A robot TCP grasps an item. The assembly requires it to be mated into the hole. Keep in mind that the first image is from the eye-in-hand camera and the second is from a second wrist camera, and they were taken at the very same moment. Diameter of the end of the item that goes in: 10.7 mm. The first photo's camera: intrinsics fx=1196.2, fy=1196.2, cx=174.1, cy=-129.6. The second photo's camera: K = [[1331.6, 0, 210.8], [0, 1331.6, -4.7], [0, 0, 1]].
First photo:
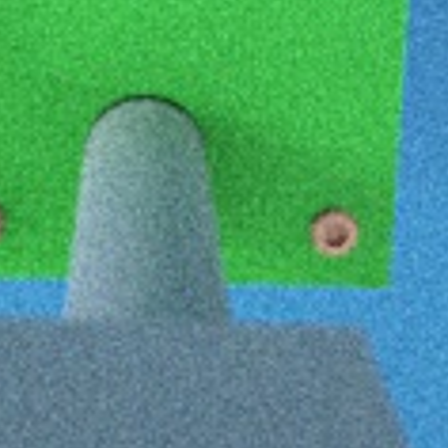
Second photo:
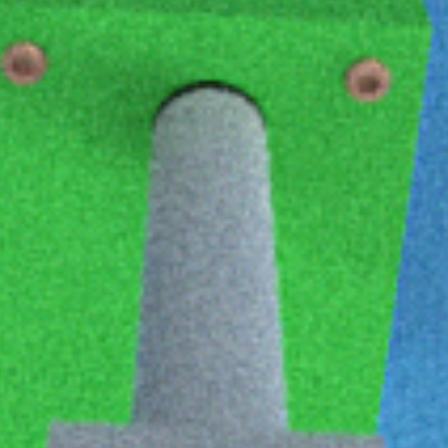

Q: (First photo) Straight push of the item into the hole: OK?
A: Yes. It's lined up and straight, so slide it straight in.
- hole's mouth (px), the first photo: (144, 153)
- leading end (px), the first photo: (144, 157)
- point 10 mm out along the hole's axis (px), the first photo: (145, 195)
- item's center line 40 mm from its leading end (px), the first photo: (149, 407)
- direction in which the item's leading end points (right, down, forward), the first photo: [-0.03, -0.11, 0.99]
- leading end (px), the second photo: (209, 139)
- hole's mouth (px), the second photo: (209, 130)
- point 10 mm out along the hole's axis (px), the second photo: (208, 188)
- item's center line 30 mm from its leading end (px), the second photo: (209, 347)
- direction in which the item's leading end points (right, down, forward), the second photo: [0.00, -0.41, 0.91]
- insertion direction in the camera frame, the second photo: [0.00, -0.41, 0.91]
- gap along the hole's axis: 1.4 mm
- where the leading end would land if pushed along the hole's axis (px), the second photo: (209, 131)
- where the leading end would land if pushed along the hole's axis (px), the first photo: (144, 152)
